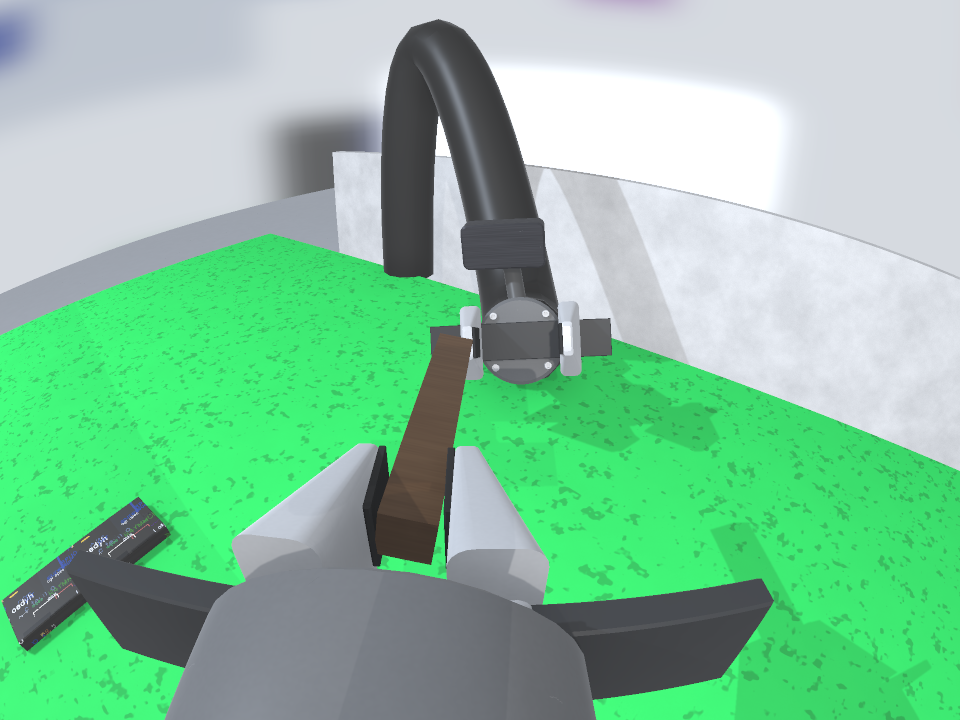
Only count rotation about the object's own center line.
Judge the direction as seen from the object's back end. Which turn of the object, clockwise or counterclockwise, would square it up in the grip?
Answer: counterclockwise
